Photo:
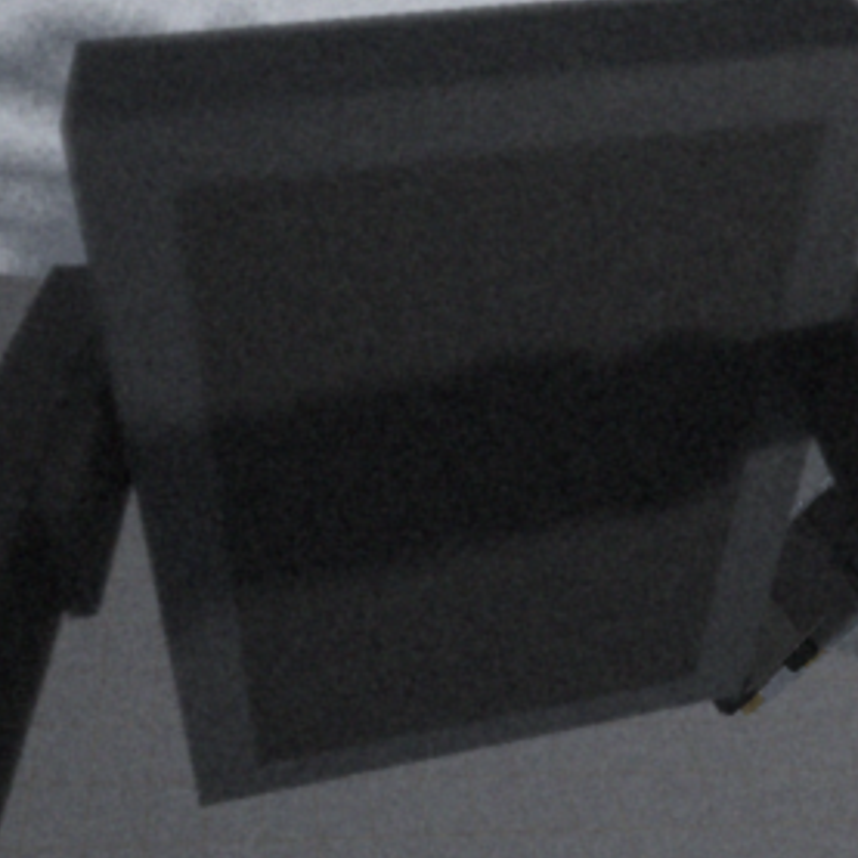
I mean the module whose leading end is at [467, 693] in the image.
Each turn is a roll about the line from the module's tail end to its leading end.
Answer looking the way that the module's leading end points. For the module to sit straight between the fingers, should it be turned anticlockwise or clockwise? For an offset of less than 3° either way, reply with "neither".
clockwise

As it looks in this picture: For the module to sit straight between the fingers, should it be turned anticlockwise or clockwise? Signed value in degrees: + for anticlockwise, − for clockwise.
-11.2

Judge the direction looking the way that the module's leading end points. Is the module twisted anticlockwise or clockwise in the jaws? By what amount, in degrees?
11.2° anticlockwise
